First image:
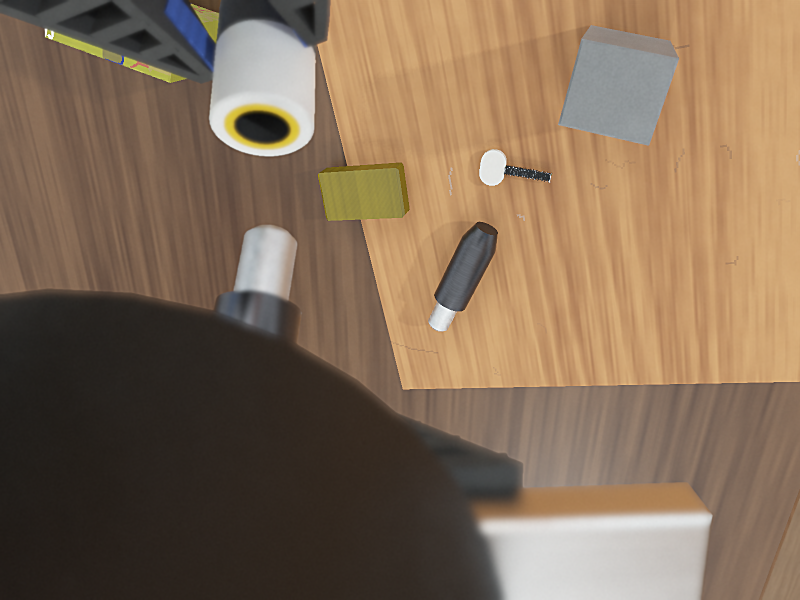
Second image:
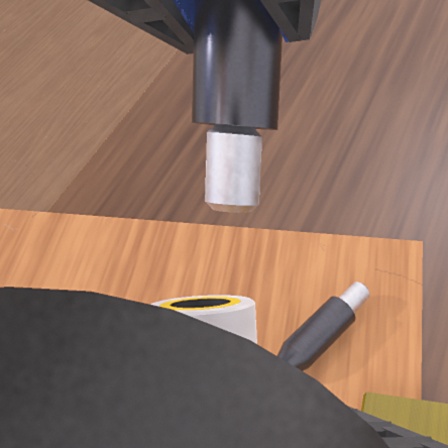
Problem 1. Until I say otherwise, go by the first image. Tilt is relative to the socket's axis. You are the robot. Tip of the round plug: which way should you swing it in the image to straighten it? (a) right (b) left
b
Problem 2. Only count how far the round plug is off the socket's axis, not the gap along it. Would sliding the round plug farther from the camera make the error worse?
Yes
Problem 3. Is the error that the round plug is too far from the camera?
Yes
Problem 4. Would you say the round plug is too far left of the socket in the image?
No
